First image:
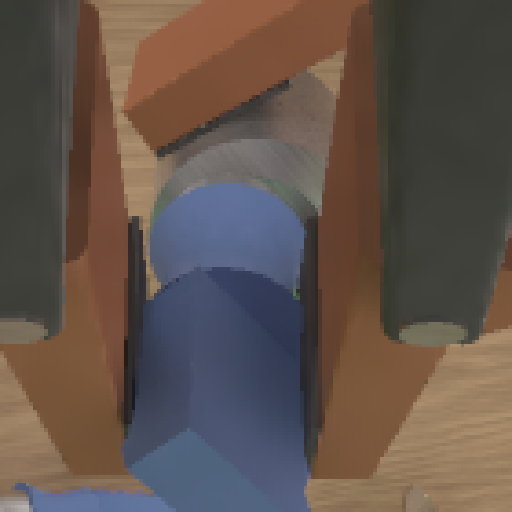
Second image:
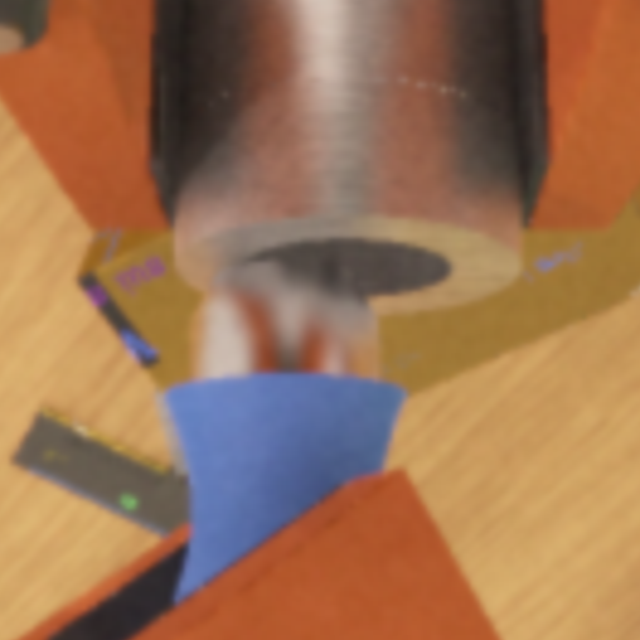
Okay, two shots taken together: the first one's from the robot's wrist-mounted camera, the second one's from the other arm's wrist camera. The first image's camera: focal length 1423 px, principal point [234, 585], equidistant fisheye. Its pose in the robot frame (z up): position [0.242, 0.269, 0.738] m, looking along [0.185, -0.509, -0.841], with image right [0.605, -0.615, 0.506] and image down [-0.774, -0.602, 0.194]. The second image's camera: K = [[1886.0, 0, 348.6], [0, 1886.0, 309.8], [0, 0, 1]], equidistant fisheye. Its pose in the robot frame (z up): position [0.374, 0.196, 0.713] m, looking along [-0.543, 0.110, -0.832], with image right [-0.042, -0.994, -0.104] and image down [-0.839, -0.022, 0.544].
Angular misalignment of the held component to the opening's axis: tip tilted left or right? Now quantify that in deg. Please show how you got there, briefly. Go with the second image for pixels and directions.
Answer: Tip at [284, 277]
10 mm back along its center line: [285, 415]
If it were straight, that would be at [282, 414]
The difference has a component of 3.1 px right
At about 14.27 px/mm, that's 3.1 / 14.27 = 0.2 mm
Its rear end leans asin(0.2 / 10) = 1° that way, so its tip points left
Answer: Left, 1°

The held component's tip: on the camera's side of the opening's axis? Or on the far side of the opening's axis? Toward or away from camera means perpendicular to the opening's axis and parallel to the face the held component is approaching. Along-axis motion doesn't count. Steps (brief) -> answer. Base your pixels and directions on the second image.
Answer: The second image: tip at [284, 277], opening at [348, 269]
The first image: tip at [230, 211], opening at [257, 236]
Let g be the gap along the axis, d the offset away from the second image's camera, and s the offset to the right in the second image
s ≈ -4.5 mm
In the second image it looks 0.6 mm out along the axis: 0.96 g + 0.28 d + 0.01 s = 0.6
In the first image it looks -2.9 mm across the axis (right is positive): -0.87 d + 0.48 s = -2.9
Solving: g = 0.4 mm, d = 0.9 mm
Answer: Far side

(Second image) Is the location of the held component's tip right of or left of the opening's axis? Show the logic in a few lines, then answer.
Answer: Tip at [284, 277], opening at [348, 269]
Gap along the axis ≈ 0.4 mm
Pushed straight in, it lands at [284, 272]
Its miss has a component of 63.7 px left
Scale that way ≈ 14.06 px/mm
Offset = 63.7 / 14.06 = 4.5 mm
Answer: Left
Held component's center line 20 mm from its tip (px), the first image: [225, 312]
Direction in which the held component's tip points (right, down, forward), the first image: [0.02, -0.72, 0.70]
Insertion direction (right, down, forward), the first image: [0.00, -0.69, 0.73]
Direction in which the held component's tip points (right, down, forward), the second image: [-0.02, -0.97, 0.22]
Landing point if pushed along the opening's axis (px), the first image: [230, 209]

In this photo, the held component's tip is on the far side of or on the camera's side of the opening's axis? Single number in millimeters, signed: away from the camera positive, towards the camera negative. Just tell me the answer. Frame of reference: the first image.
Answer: -3.5

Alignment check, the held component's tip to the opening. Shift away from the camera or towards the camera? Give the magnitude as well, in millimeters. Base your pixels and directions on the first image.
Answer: Away, 3.5 mm
